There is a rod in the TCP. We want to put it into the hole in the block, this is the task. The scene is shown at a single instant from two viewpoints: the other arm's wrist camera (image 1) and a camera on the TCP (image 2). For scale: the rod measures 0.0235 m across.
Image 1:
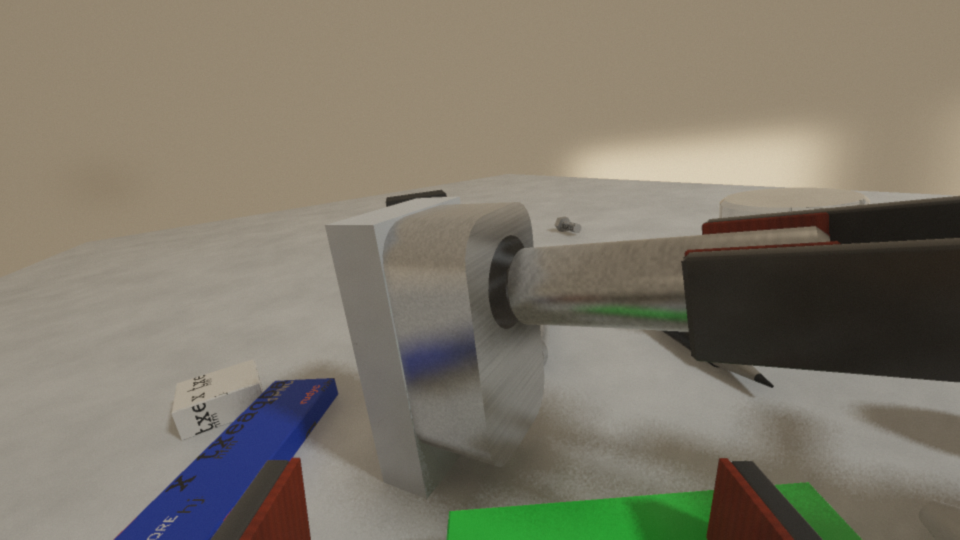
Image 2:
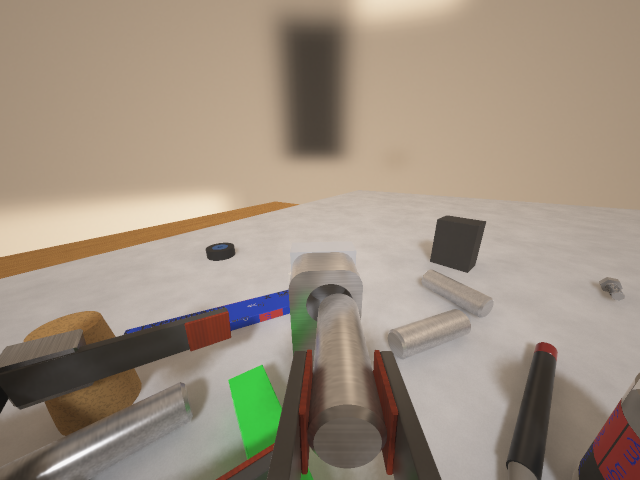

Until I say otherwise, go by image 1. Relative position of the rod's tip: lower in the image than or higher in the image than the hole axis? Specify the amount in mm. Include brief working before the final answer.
Tip at [522, 286], hole at [510, 282]
Gap along the axis ≈ 1.5 mm
Pushed straight in, it lands at [518, 285]
Its miss has a component of 3.1 px down in the image
Scale that way ≈ 3.26 px/mm
Offset = 3.1 / 3.26 = 1.0 mm
=> 1.0 mm lower
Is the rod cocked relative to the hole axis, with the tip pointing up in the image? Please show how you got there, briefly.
Tip at [522, 286]
30 mm back along its center line: [619, 284]
If it were straight, that would be at [622, 293]
The difference has a component of 8.3 px up in the image
At about 3.67 px/mm, that's 8.3 / 3.67 = 2.3 mm
Its tail end leans asin(2.3 / 30) = 4° that way, so its tip points down in the image
=> No
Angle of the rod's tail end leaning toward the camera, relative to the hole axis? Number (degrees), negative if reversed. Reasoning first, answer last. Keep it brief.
Tip at [522, 286]
30 mm back along its center line: [619, 284]
If it were straight, that would be at [622, 293]
The difference has a component of 2.5 px toward the camera
At about 0.76 px/mm, that's 2.5 / 0.76 = 3.3 mm
Its tail end leans asin(3.3 / 30) = 6° that way, so its tip points away from the camera
=> 6
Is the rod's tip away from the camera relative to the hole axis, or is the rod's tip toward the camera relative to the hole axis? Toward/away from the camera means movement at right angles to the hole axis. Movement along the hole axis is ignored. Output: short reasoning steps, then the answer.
Image 1: tip at [522, 286], hole at [510, 282]
Image 2: tip at [338, 310], hole at [329, 304]
Let g be the gap along the axis, d the offset away from image 1's camera, and s the offset downward in image 1
s ≈ 1.0 mm
In image 1 it looks 3.7 mm out along the axis: 0.9 g + 0.43 d = 3.7
In image 2 it looks 4.4 mm across the axis (right is positive): 0.88 d - 0.47 s = 4.4
Solving: g = 1.5 mm, d = 5.5 mm
=> Away
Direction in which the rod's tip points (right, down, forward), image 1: [-0.81, 0.03, 0.59]
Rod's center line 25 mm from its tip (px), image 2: [339, 336]
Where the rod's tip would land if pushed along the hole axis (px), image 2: [337, 308]
